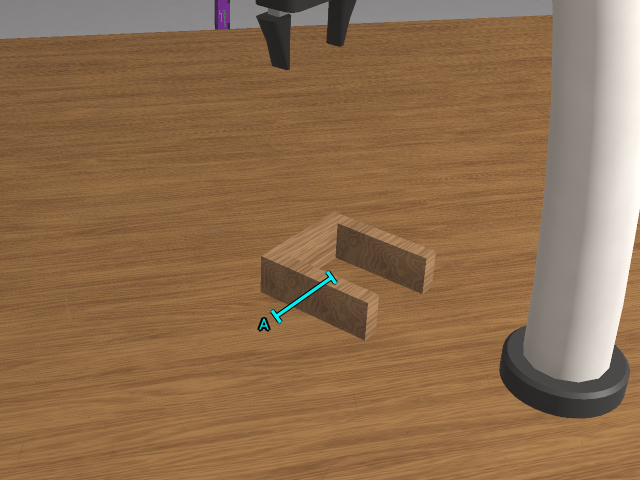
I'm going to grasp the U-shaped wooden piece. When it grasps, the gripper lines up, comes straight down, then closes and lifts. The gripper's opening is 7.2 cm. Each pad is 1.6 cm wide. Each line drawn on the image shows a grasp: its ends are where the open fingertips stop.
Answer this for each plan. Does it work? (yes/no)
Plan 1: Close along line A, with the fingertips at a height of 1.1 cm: yes
